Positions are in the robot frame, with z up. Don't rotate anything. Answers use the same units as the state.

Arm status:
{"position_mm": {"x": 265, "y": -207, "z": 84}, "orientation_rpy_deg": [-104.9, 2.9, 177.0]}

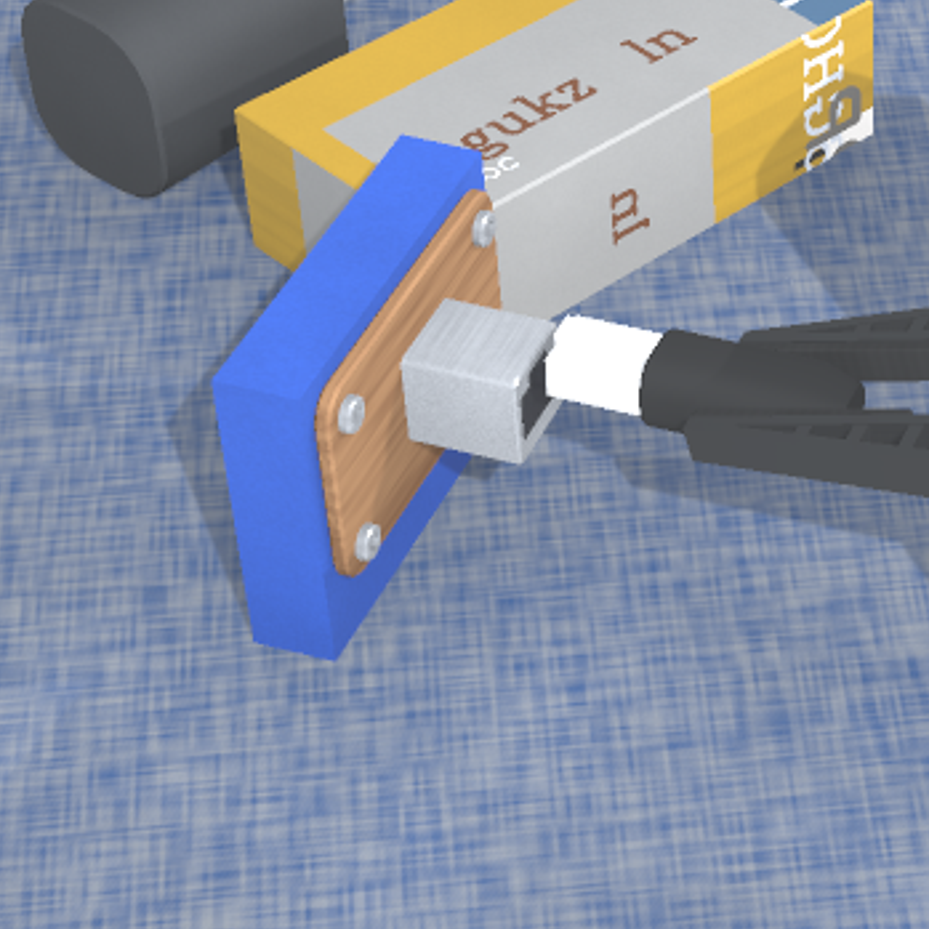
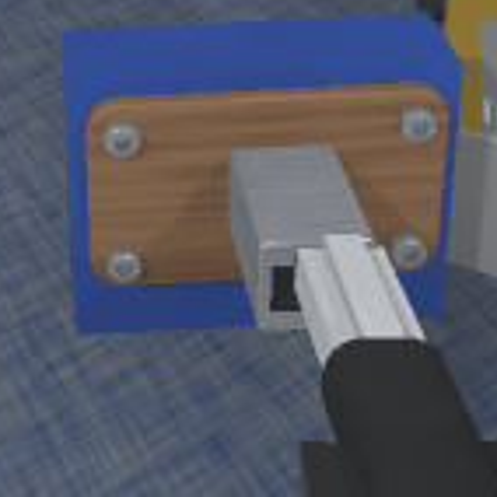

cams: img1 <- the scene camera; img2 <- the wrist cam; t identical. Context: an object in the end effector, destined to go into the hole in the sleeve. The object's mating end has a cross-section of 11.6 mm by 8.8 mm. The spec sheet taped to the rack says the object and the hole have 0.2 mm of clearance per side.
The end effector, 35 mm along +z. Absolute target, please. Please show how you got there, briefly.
Now at {"x": 265, "y": -207, "z": 84}
Move by {"x": 0, "y": 0, "z": 35}
x: 265 + 0 = 265
y: -207 + 0 = -207
z: 84 + 35 = 119
Final answer: {"x": 265, "y": -207, "z": 119}
